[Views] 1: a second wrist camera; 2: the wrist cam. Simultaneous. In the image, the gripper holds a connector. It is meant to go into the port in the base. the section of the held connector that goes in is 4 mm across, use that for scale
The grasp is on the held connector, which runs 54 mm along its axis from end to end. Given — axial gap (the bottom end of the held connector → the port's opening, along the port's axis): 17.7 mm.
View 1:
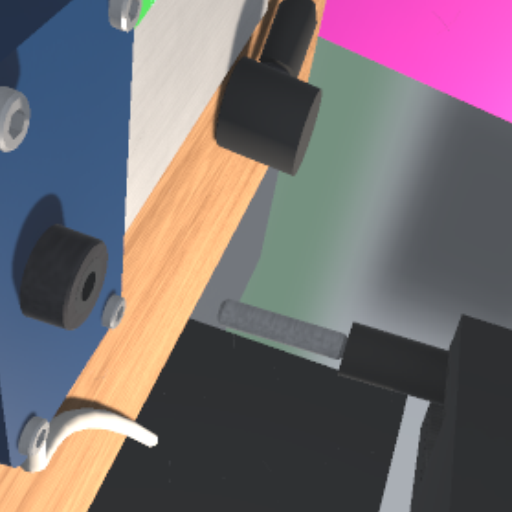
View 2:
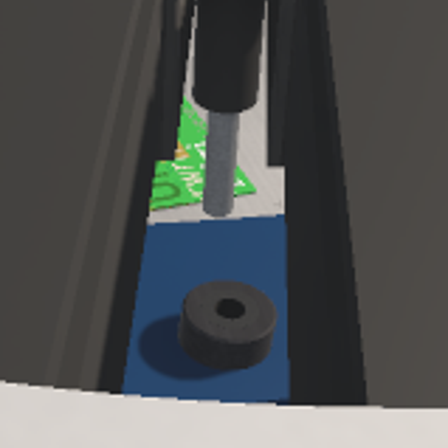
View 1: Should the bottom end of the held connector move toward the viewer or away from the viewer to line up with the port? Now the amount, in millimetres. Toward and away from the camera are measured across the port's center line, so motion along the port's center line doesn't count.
away, 2.6 mm

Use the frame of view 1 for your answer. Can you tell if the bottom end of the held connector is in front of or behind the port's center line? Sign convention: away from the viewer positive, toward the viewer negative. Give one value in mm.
-2.6

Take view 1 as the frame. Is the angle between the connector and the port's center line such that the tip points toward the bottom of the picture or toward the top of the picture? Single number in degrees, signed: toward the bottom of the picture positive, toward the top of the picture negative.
3

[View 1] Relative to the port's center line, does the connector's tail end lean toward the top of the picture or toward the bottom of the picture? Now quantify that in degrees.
up, 3°

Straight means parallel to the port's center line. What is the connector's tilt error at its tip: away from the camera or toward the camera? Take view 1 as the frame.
The tip is off by 2° away from the camera.

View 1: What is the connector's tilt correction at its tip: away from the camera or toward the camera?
The tip needs 2° toward the camera.

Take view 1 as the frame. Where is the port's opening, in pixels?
(88, 286)

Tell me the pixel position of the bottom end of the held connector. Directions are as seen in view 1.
(220, 310)

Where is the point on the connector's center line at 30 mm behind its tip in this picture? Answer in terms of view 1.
(424, 371)

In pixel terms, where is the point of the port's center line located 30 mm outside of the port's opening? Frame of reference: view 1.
(299, 359)

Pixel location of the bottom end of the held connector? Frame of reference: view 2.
(217, 211)

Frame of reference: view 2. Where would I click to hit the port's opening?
(230, 308)

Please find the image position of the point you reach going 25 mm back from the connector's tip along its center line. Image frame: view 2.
(228, 46)

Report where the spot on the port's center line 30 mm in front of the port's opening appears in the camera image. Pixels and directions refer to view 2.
(258, 134)

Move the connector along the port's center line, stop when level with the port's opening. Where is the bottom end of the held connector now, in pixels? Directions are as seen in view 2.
(202, 309)

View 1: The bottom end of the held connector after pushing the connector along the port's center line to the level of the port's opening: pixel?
(89, 264)

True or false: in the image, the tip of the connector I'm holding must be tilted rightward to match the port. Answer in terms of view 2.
False

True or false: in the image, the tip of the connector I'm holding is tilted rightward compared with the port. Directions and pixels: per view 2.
True
